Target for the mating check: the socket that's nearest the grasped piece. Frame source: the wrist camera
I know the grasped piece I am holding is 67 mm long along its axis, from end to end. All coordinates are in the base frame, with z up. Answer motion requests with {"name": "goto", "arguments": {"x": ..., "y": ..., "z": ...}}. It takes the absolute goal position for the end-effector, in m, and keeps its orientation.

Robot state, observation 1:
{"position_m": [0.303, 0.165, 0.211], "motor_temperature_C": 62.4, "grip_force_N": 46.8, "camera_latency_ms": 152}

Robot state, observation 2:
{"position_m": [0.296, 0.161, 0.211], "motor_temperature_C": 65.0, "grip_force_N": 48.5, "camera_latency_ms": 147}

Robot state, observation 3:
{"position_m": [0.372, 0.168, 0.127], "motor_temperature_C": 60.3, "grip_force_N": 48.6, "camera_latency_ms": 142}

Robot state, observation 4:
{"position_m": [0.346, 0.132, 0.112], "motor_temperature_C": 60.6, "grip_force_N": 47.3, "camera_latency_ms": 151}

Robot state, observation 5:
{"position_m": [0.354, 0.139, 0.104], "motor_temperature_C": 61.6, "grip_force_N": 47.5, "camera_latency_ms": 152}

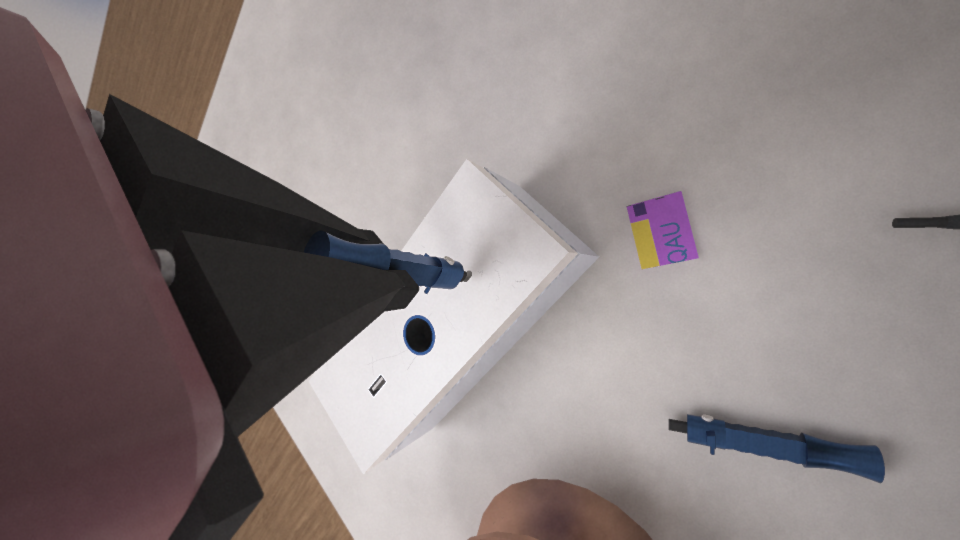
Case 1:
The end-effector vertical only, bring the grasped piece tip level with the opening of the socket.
{"name": "goto", "arguments": {"x": 0.354, "y": 0.139, "z": 0.101}}
